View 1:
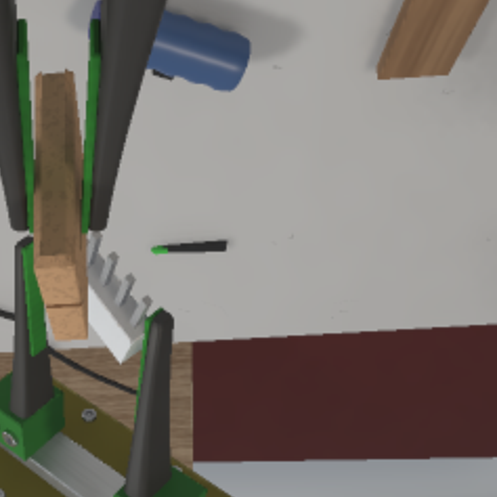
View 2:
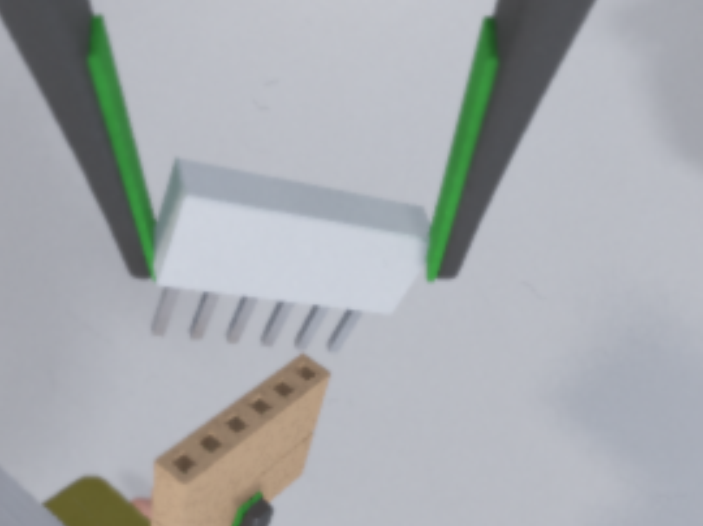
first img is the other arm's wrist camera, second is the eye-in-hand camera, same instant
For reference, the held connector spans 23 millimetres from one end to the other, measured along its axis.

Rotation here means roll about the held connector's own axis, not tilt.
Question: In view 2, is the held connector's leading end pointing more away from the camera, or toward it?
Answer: Away
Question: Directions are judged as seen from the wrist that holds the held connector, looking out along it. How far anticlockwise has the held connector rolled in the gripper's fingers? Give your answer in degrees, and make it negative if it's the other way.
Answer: 13.2
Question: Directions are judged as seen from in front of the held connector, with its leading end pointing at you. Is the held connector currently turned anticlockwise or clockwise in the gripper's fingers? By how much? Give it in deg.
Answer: 13.2° clockwise
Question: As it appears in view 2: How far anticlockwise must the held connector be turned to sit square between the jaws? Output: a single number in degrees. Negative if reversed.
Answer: -13.2
